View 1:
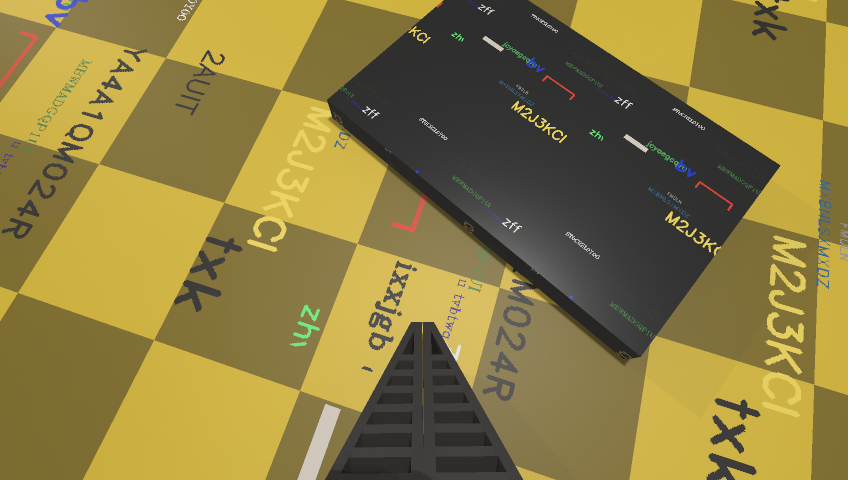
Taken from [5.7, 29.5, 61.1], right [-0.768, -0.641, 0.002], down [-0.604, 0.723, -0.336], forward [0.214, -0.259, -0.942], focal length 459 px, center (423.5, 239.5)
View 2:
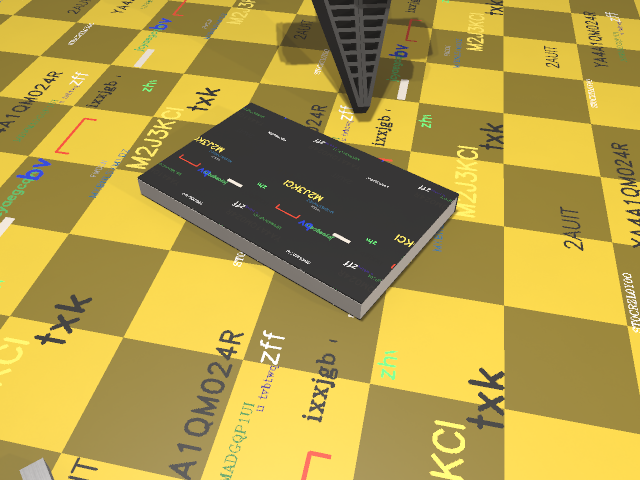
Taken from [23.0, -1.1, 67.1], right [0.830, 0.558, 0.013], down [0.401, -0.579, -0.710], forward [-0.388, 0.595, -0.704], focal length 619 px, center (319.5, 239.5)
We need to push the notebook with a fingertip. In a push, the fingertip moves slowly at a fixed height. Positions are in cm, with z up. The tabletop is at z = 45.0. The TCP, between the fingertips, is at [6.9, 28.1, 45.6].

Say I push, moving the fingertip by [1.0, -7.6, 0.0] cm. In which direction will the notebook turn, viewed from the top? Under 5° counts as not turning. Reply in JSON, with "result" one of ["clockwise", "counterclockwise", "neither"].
{"result": "neither"}
